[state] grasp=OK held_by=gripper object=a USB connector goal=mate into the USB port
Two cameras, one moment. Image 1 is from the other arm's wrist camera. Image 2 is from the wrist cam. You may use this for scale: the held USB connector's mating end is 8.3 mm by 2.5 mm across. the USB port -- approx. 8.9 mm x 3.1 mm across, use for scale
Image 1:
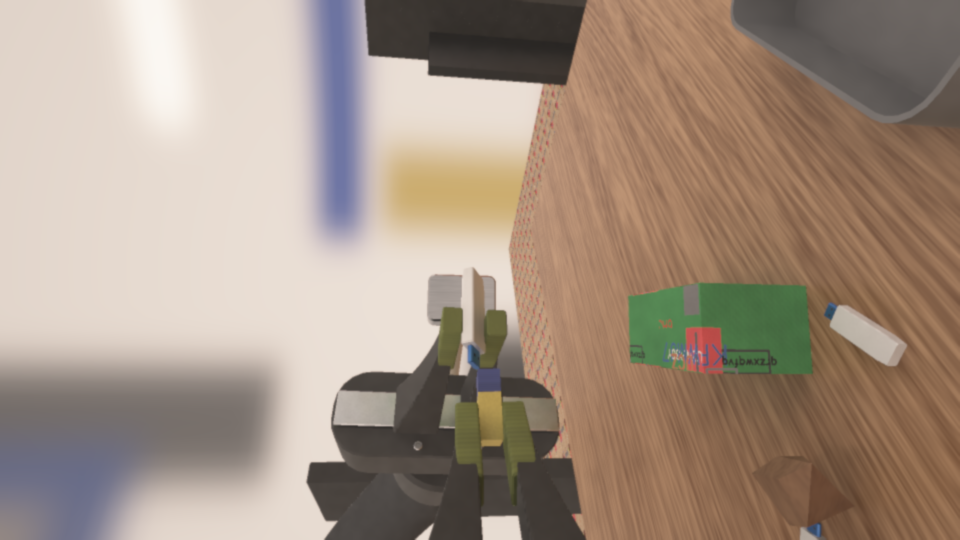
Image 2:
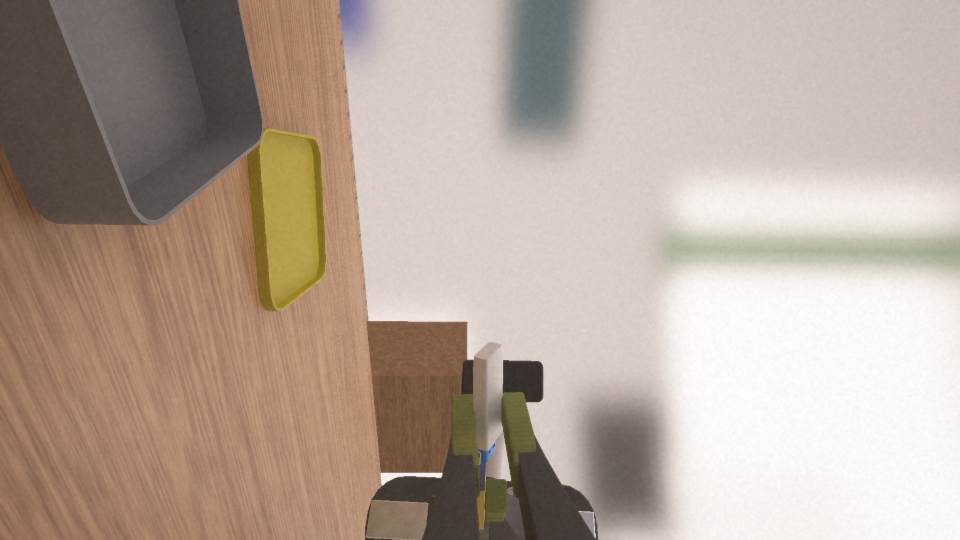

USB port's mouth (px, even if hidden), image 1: (487, 374)
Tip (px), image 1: (473, 365)
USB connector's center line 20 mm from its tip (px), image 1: (473, 319)
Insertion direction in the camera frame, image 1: [0.03, 0.88, -0.47]
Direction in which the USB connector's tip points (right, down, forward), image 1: [0.01, 0.83, -0.56]
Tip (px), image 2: (488, 455)
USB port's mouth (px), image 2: (475, 458)
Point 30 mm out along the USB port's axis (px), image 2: (476, 382)
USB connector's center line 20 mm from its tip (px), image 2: (488, 406)
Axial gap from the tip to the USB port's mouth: 4.9 mm
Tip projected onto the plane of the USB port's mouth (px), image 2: (488, 467)
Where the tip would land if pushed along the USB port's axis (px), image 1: (474, 378)

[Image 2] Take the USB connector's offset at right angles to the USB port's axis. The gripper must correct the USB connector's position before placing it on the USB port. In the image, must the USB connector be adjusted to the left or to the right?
To the left

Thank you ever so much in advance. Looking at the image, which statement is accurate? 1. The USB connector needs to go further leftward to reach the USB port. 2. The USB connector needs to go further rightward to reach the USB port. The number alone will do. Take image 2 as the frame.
1

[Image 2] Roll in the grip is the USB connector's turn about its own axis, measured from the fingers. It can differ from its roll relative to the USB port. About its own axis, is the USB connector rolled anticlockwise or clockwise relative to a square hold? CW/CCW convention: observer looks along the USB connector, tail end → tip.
Clockwise

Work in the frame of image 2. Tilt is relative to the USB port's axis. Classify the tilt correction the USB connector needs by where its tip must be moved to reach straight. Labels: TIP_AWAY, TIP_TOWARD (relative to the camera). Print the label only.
TIP_TOWARD

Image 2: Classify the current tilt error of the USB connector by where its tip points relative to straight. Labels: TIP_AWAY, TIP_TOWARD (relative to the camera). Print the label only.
TIP_AWAY

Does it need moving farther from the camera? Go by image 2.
Yes.

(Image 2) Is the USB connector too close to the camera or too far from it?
Too close

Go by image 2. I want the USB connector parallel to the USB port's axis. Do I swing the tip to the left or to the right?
Left

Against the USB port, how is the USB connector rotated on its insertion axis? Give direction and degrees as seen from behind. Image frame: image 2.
Clockwise 24°

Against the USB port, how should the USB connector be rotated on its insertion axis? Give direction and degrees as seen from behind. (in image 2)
Anticlockwise 24°

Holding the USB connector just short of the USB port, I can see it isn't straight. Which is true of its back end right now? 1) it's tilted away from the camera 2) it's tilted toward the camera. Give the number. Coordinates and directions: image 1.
1

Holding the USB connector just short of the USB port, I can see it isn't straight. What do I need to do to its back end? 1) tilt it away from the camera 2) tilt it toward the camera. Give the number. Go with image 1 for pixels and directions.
2
